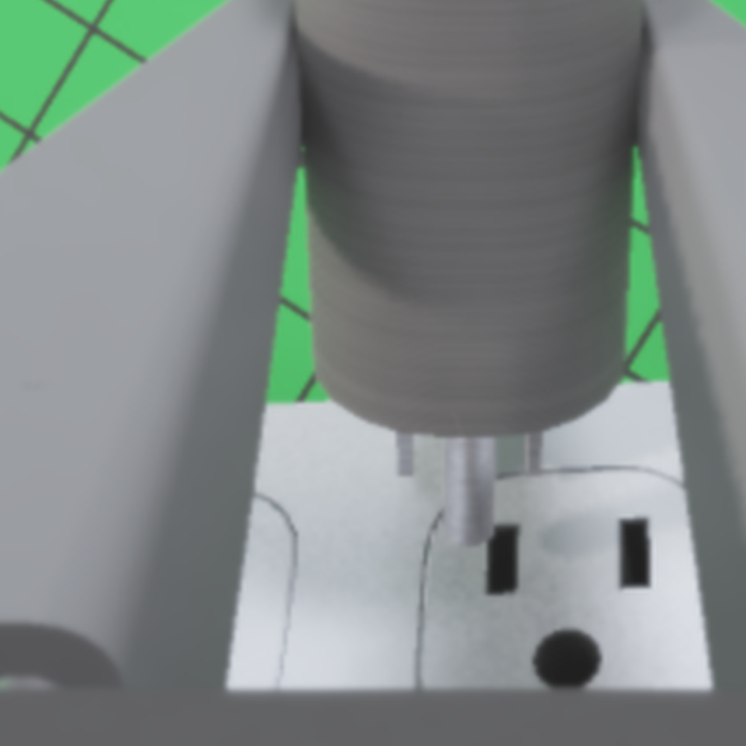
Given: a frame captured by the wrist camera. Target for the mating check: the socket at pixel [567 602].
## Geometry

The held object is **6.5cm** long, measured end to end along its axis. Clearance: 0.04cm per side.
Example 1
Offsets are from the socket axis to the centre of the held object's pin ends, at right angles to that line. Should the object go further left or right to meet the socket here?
right
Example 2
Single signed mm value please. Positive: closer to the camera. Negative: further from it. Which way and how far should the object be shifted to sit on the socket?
13
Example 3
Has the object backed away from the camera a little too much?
Yes
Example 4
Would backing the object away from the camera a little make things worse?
Yes
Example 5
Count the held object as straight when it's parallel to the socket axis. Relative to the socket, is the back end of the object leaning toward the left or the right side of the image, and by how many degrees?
Toward the right side, 11 degrees
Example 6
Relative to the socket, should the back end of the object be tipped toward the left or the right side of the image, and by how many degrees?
Toward the left side, 11 degrees
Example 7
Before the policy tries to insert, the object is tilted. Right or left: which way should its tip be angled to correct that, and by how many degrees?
Right, 11 degrees
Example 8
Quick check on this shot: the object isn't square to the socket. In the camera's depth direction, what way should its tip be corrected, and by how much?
Away from the camera, 12°
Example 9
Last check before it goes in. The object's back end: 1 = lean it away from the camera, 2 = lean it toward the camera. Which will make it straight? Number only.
2
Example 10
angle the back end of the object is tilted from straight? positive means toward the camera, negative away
-12°
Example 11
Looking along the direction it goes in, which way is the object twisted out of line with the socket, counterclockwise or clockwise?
It's twisted 4° counterclockwise out of line.
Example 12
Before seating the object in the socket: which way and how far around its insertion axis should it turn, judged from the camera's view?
clockwise 4°
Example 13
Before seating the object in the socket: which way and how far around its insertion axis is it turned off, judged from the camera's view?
counterclockwise 4°
